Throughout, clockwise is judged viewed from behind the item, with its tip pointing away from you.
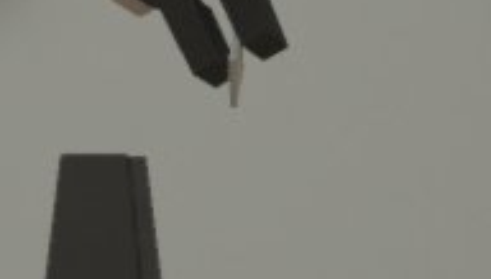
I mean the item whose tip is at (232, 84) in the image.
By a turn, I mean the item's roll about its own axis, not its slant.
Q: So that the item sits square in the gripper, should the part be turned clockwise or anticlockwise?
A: Clockwise
